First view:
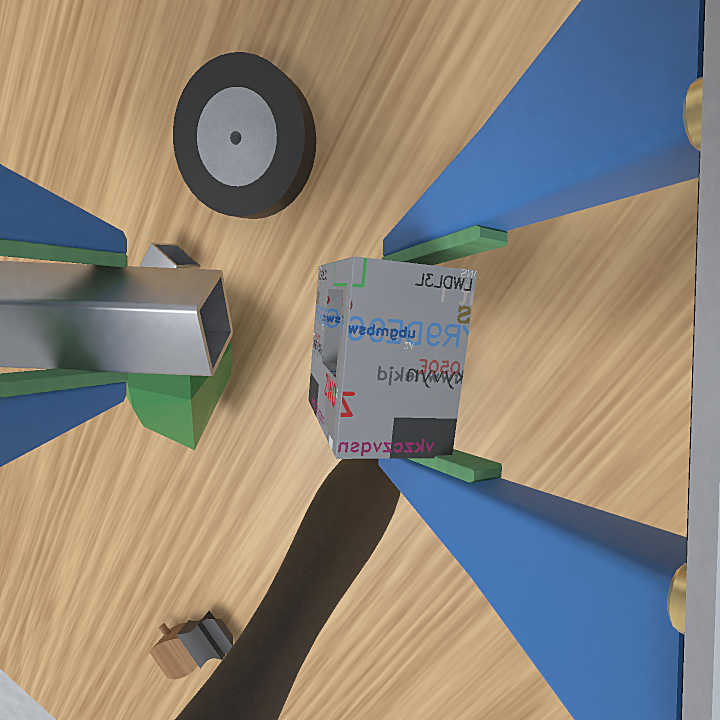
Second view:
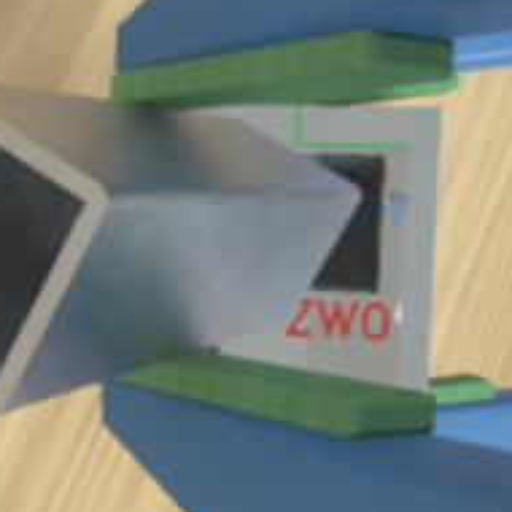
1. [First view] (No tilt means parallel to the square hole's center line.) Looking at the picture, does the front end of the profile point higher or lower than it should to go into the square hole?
higher
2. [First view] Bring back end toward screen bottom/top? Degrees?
Toward screen top, 2°
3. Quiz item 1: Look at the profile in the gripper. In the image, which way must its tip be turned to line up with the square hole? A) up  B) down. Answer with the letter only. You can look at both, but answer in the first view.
B
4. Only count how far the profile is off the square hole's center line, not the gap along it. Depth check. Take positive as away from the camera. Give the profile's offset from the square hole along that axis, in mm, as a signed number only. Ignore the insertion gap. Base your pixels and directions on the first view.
+4
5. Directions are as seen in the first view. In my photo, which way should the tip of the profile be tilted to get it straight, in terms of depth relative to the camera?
Away from the camera
